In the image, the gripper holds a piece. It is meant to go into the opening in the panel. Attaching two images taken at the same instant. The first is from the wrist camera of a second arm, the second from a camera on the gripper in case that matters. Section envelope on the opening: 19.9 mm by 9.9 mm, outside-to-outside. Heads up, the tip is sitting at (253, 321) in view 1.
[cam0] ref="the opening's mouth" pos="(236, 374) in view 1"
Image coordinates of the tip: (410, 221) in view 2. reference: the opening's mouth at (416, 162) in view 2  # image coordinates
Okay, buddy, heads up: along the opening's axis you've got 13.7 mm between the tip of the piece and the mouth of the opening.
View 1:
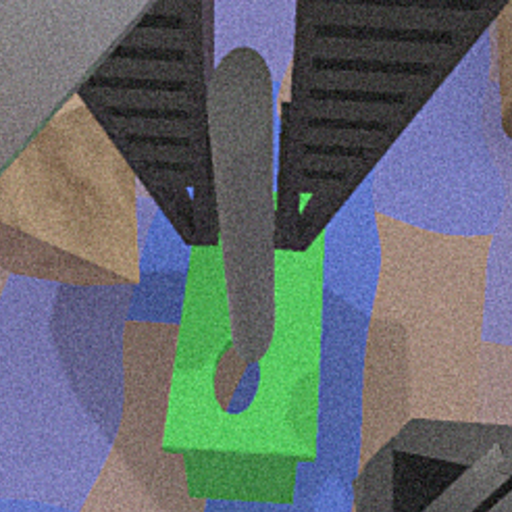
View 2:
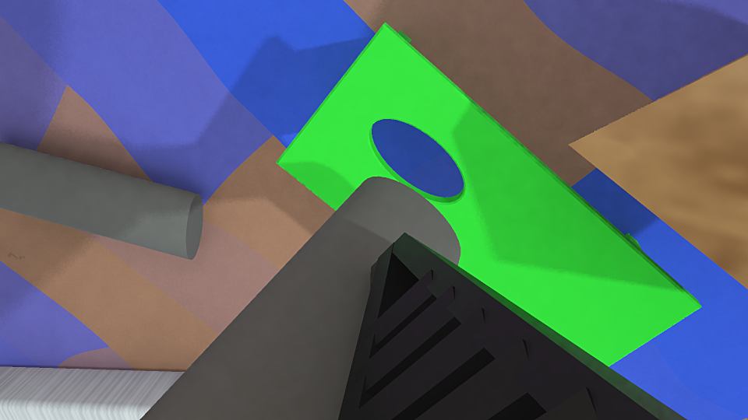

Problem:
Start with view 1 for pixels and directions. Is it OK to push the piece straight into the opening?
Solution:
No. Swing the piece's rear end 2.1° right and 6.7° to the far side, pivoting on its tip. Move the piece 3.4 mm left and 3.1 mm to the near side. Then push it straight in.

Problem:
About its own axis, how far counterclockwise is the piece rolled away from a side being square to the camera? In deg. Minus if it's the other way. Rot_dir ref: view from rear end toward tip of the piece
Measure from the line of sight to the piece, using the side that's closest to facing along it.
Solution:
-5.7
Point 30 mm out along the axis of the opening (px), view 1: (234, 277)
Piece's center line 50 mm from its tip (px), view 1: (242, 130)
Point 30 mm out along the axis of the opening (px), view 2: (391, 248)
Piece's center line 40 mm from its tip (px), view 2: (322, 391)
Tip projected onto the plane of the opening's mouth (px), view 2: (419, 187)
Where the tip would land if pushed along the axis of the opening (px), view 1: (252, 362)

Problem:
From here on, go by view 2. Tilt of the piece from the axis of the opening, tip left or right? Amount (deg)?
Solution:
Right, 5.4°
